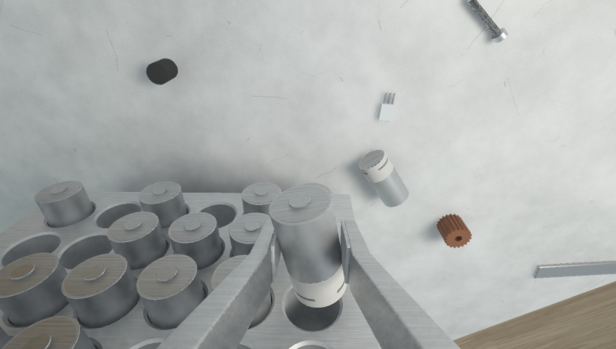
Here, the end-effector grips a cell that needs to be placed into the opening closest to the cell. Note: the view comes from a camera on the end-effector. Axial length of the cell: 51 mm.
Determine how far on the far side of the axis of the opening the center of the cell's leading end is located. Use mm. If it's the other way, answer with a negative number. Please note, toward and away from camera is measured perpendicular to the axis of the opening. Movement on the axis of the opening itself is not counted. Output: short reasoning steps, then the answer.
Tip at (320, 283), opening at (312, 302)
Gap along the axis ≈ 9.1 mm
Pushed straight in, it lands at (319, 295)
Its miss has a component of 6.9 px away from the camera
Scale that way ≈ 1.76 px/mm
Offset = 6.9 / 1.76 = 3.9 mm
So: 3.9
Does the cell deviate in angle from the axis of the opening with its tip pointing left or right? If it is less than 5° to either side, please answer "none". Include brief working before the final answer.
Tip at (320, 283)
50 mm back along its center line: (299, 202)
If it were straight, that would be at (323, 200)
The difference has a component of 23.3 px left
At about 2.49 px/mm, that's 23.3 / 2.49 = 9.4 mm
Its tail end leans asin(9.4 / 50) = 11° that way, so its tip points right
So: Right
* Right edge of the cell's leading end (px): (346, 281)
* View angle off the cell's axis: 39°
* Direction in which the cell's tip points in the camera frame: [0.19, 0.84, 0.51]
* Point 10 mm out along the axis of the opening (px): (312, 289)
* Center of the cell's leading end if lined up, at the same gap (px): (312, 290)
